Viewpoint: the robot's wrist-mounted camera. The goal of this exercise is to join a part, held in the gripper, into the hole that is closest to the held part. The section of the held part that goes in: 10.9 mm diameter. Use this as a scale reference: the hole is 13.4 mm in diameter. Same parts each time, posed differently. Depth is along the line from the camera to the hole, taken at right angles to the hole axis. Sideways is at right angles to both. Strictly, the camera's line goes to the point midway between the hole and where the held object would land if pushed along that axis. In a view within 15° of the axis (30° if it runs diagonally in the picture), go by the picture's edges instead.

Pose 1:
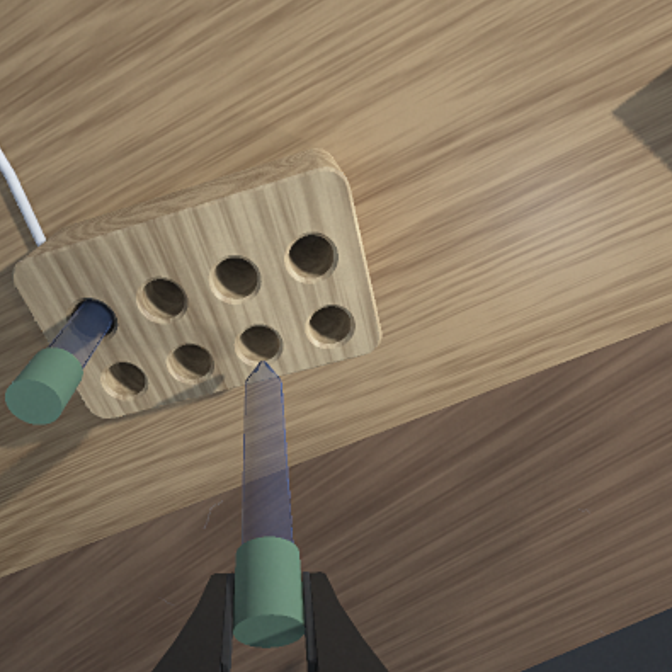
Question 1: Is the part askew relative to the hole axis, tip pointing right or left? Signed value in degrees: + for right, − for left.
-2
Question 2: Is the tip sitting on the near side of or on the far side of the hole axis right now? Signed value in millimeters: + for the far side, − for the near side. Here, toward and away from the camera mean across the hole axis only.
+1.4
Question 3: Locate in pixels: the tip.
(263, 364)
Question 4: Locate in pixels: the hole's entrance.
(258, 346)
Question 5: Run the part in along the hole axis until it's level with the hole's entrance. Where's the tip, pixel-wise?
(263, 350)
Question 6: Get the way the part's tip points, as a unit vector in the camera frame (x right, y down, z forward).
[-0.03, -0.60, 0.80]

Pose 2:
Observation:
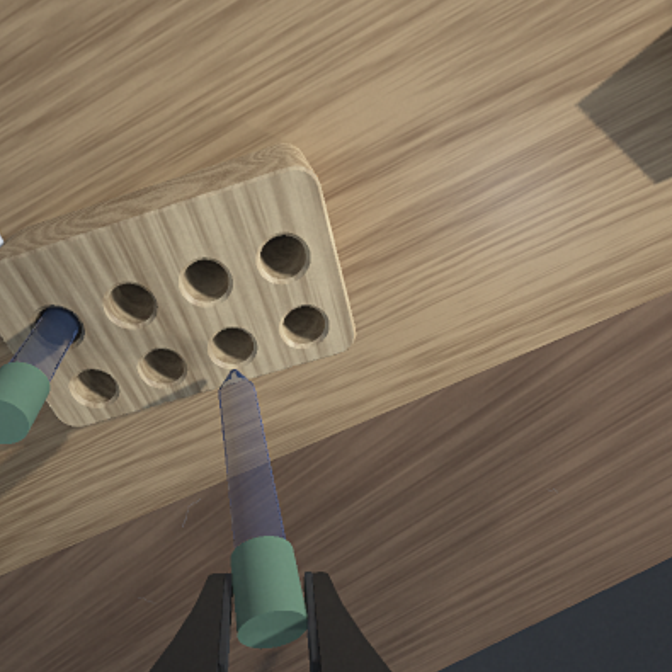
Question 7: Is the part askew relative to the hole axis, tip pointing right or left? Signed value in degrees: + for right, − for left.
-5
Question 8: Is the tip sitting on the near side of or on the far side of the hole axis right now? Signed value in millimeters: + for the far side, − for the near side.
+4.8
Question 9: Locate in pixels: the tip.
(234, 372)
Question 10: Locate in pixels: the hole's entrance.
(232, 348)
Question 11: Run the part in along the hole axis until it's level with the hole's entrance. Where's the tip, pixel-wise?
(234, 361)
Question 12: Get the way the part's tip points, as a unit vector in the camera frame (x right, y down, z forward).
[-0.16, -0.56, 0.81]

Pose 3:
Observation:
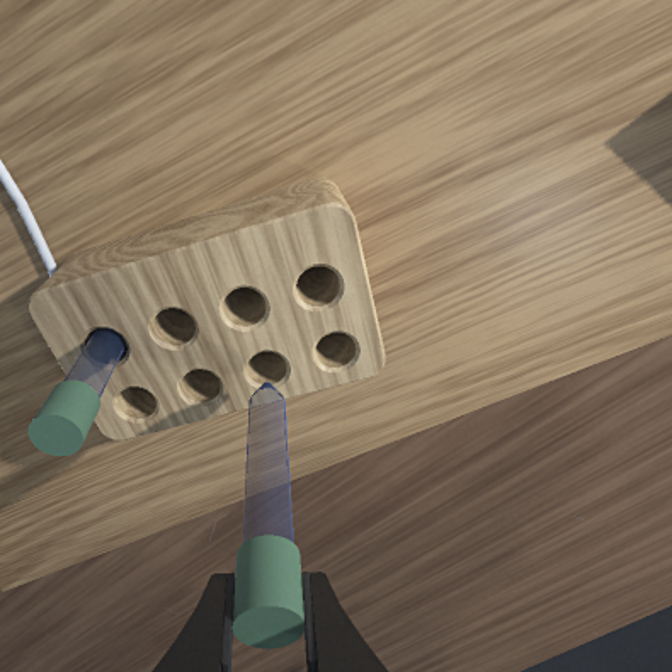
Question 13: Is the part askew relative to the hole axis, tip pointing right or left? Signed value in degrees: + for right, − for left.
0
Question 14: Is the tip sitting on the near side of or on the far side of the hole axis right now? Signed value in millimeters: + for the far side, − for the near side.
0.0
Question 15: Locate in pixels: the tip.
(267, 385)
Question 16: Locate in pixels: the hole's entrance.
(267, 370)
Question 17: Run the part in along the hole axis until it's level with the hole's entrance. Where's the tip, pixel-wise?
(267, 370)
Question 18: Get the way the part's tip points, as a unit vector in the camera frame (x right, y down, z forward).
[-0.02, -0.49, 0.87]

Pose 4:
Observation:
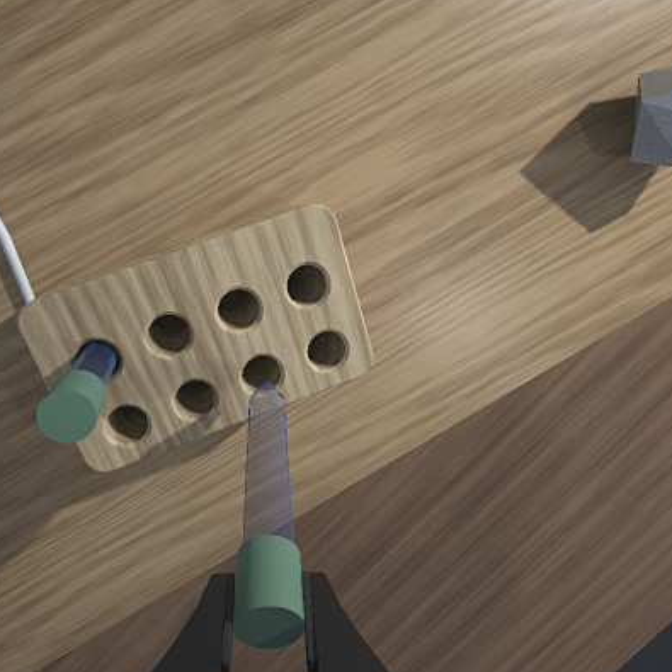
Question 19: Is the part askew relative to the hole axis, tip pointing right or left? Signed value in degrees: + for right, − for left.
+14
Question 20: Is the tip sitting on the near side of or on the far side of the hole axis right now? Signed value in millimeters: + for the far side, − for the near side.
0.0
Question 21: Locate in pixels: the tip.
(267, 385)
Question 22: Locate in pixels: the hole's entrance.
(262, 375)
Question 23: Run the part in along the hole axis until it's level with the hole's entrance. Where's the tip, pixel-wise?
(262, 375)
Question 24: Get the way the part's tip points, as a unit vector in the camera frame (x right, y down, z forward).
[-0.02, -0.49, 0.87]

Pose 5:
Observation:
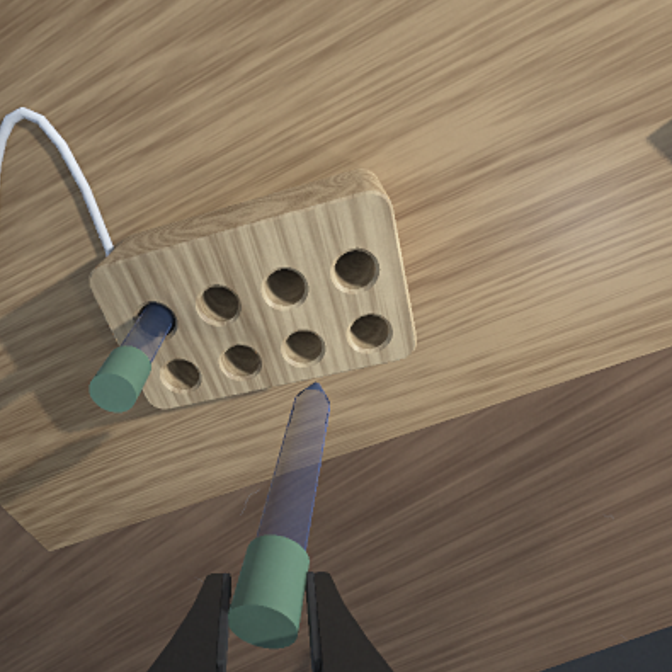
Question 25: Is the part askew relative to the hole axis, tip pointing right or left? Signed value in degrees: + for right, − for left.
+8
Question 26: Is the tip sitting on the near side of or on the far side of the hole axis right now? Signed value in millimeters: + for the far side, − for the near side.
+0.4
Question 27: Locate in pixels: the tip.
(316, 385)
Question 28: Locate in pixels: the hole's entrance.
(303, 348)
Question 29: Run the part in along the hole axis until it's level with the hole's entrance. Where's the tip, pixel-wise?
(315, 349)
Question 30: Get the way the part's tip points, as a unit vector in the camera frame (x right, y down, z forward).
[0.20, -0.49, 0.85]

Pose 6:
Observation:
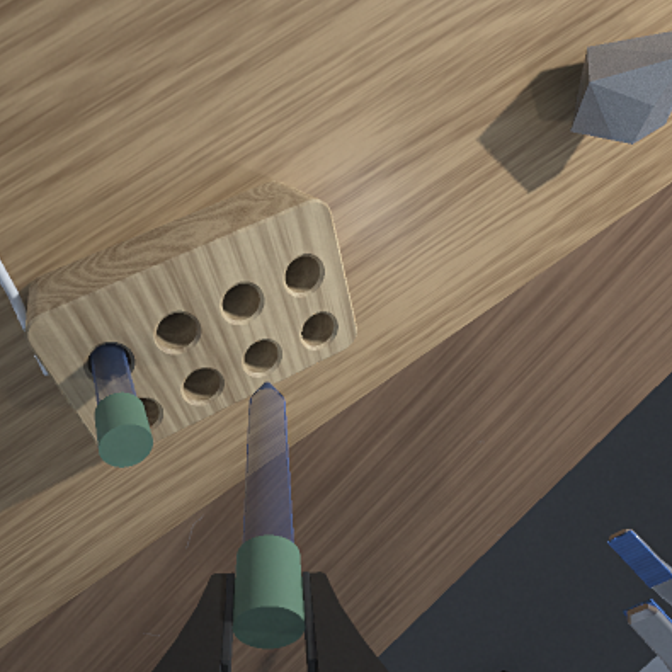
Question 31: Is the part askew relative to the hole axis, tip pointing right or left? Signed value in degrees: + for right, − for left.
+18
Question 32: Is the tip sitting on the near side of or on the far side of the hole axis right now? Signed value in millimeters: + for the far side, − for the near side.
-6.6
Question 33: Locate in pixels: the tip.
(267, 385)
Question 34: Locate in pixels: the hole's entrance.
(262, 358)
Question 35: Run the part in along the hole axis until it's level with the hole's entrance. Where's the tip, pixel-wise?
(244, 352)
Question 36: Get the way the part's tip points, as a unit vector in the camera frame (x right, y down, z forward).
[-0.02, -0.49, 0.87]

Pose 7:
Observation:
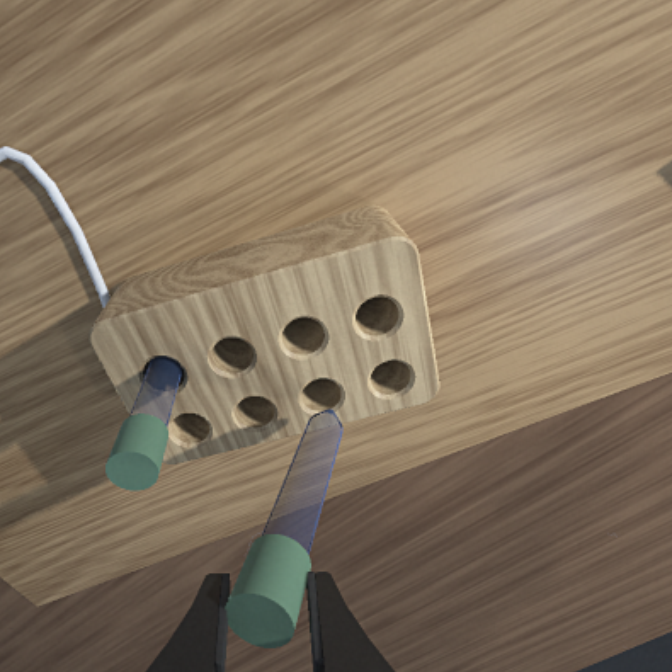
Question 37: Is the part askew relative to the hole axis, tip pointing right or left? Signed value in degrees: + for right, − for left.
+15
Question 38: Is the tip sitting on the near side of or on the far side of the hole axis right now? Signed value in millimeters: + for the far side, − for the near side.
+0.4
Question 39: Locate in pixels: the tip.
(330, 412)
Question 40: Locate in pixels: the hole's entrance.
(321, 397)
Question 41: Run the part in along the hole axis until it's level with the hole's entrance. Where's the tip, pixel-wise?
(327, 397)
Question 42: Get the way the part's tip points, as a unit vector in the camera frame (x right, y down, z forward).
[0.26, -0.36, 0.89]

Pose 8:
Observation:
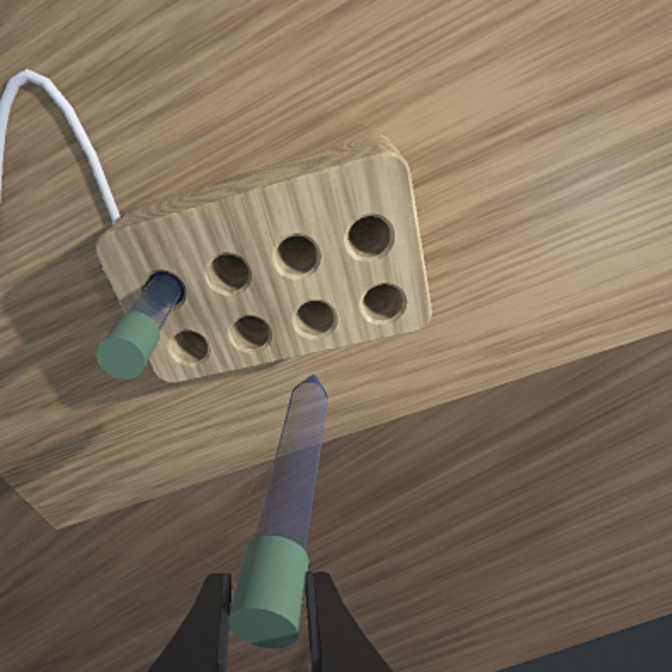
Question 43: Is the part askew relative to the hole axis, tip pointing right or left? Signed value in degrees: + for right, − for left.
+6
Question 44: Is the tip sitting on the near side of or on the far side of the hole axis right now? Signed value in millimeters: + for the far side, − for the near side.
+7.7
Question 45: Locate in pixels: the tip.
(313, 378)
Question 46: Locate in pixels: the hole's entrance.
(314, 319)
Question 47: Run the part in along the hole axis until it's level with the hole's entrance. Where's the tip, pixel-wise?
(313, 339)
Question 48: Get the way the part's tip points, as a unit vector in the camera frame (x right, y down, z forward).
[0.18, -0.53, 0.83]
